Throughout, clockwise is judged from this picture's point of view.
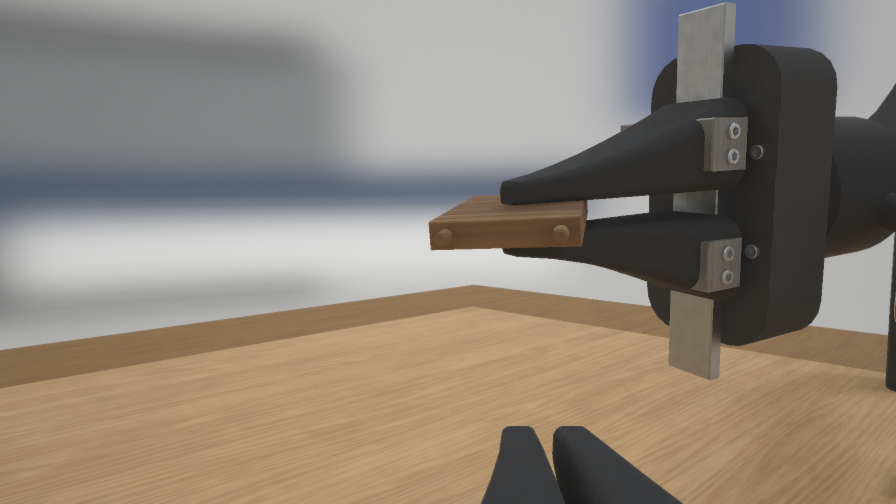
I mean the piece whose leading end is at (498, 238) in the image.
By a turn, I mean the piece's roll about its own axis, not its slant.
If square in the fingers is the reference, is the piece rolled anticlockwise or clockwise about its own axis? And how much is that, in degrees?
1.9° anticlockwise
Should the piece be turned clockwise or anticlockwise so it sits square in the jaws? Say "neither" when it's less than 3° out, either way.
neither
